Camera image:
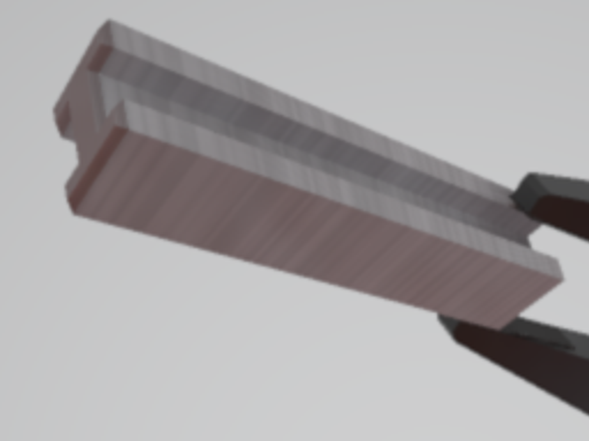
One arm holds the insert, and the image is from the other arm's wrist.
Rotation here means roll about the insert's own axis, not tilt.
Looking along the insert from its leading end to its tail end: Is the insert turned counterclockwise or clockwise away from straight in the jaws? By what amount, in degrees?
Clockwise, 22 degrees
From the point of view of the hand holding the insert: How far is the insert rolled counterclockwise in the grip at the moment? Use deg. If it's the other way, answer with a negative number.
22
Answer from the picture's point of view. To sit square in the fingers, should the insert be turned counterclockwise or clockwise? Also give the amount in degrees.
Counterclockwise, 22 degrees
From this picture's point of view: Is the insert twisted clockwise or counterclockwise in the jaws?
Clockwise
